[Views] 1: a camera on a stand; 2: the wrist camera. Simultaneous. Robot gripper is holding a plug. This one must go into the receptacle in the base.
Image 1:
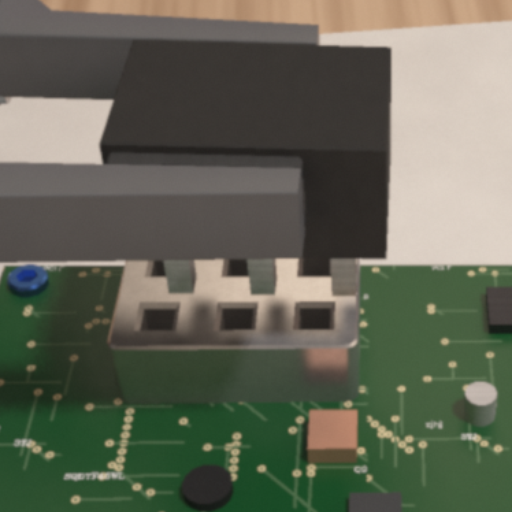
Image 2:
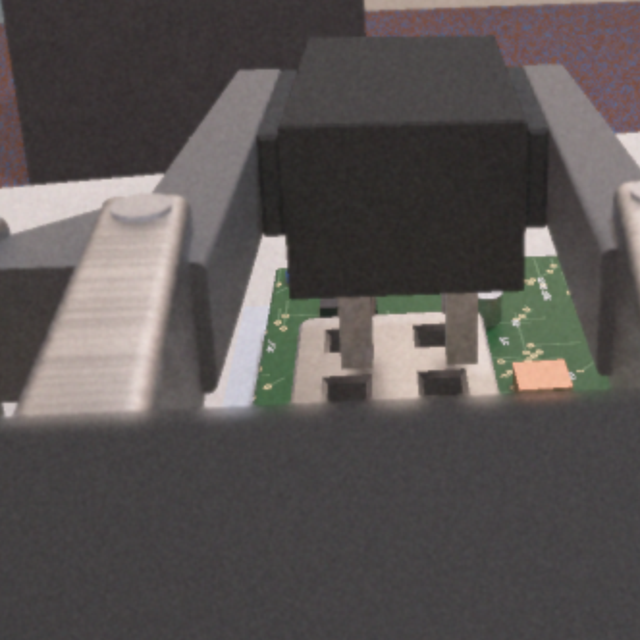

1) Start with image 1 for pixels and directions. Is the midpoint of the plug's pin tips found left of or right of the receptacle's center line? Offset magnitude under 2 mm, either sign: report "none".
right
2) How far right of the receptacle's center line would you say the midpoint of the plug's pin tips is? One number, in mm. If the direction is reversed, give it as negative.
4.7
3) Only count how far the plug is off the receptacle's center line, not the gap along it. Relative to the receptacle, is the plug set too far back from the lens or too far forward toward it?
Too far forward toward the lens, 2.7 mm.
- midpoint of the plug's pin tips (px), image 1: (267, 260)
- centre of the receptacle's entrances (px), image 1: (239, 289)
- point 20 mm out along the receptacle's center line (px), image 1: (229, 190)
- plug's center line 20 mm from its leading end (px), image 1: (259, 155)
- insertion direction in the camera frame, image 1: [-0.06, 0.74, 0.67]
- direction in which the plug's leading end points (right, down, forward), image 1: [-0.06, 0.74, 0.67]
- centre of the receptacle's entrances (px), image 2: (395, 386)
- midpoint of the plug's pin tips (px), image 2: (408, 308)
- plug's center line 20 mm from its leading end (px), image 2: (405, 161)
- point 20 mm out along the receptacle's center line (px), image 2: (390, 240)
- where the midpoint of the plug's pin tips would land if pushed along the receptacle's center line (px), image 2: (409, 363)
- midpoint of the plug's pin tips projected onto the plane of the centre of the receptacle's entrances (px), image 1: (271, 298)
